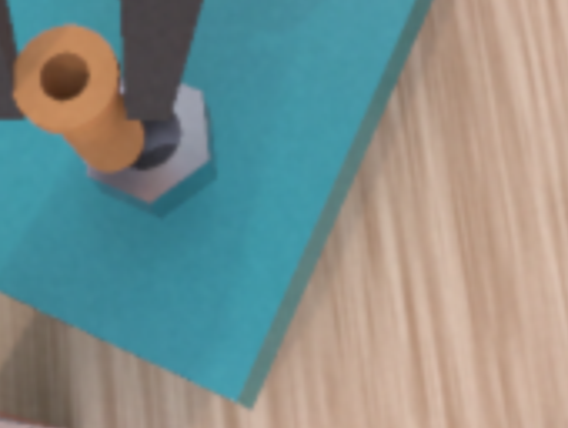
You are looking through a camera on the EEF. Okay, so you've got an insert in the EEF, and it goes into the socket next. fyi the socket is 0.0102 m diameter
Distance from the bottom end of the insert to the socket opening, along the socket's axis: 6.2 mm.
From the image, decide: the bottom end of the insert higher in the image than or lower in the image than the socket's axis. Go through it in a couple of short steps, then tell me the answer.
Tip at (110, 139), socket at (144, 133)
Gap along the axis ≈ 6.2 mm
Pushed straight in, it lands at (120, 152)
Its miss has a component of 17.3 px down in the image
Scale that way ≈ 7.05 px/mm
Offset = 17.3 / 7.05 = 2.5 mm
Answer: lower

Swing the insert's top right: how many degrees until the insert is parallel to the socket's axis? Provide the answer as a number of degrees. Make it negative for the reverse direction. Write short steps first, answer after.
Tip at (110, 139)
20 mm back along its center line: (72, 87)
If it were straight, that would be at (72, 86)
The difference has a component of 0.0 px left
At about 8.66 px/mm, that's 0.0 / 8.66 = 0.0 mm
Its top leans asin(0.0 / 20) = 0° that way
Answer: 0

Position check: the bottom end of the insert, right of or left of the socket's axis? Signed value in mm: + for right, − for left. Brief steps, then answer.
Tip at (110, 139), socket at (144, 133)
Gap along the axis ≈ 6.2 mm
Pushed straight in, it lands at (120, 152)
Its miss has a component of 24.2 px left
Scale that way ≈ 7.23 px/mm
Offset = 24.2 / 7.23 = 3.3 mm
Answer: -3.3

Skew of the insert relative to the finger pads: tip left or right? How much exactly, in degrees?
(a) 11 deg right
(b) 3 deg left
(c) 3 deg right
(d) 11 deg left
a
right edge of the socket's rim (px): (181, 131)
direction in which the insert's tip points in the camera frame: [0.18, 0.23, 0.96]
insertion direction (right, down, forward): [0.18, 0.23, 0.96]
